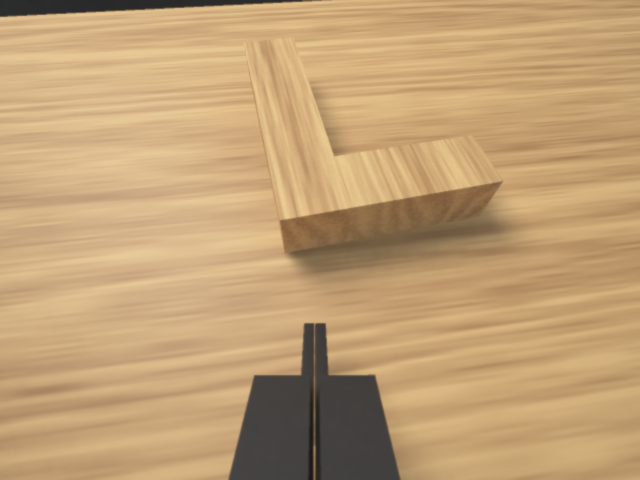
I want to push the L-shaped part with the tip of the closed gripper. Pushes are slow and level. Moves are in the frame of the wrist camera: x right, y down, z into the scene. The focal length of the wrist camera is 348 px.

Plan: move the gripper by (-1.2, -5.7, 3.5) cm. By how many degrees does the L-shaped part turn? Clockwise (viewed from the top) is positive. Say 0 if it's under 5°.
13

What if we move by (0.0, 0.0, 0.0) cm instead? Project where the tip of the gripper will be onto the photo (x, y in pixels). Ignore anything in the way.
(313, 337)
